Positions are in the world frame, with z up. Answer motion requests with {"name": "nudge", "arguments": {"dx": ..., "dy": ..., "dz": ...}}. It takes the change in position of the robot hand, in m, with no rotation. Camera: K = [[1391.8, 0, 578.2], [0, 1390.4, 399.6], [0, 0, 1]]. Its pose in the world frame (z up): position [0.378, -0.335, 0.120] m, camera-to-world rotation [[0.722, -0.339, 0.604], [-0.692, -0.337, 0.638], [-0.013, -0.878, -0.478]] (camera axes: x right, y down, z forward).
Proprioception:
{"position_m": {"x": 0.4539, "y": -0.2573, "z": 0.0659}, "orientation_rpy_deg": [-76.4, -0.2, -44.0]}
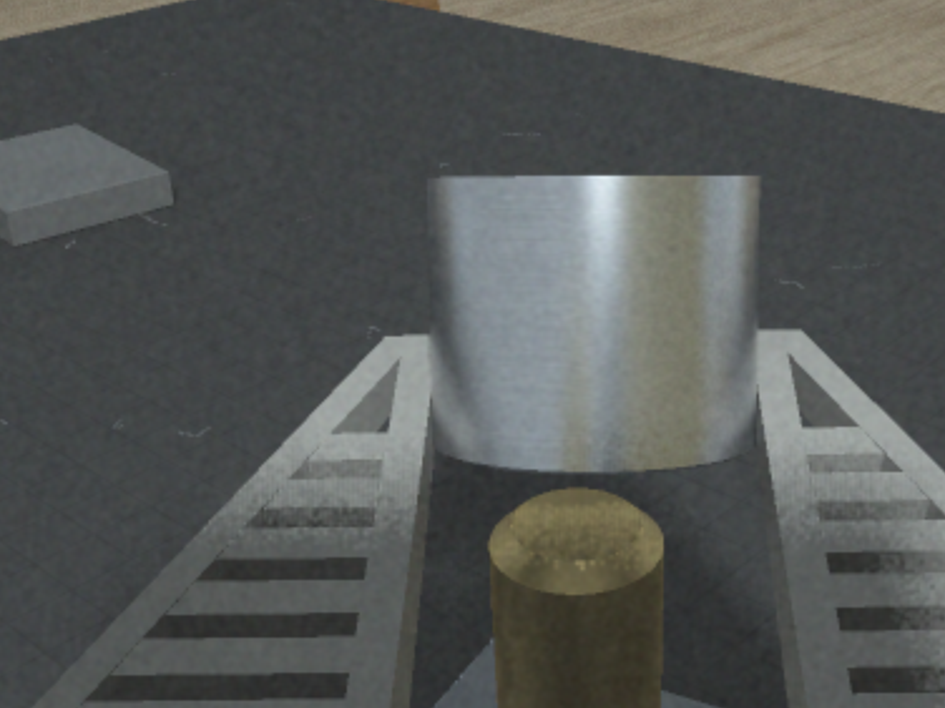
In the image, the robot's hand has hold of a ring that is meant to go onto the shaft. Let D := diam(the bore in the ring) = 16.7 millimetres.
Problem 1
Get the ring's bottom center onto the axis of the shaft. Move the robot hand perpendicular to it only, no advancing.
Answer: {"name": "nudge", "arguments": {"dx": 0.0002, "dy": 0.0026, "dz": 0.0000}}

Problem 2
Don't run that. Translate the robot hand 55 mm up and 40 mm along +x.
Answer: {"name": "nudge", "arguments": {"dx": 0.0400, "dy": 0.0000, "dz": 0.0550}}
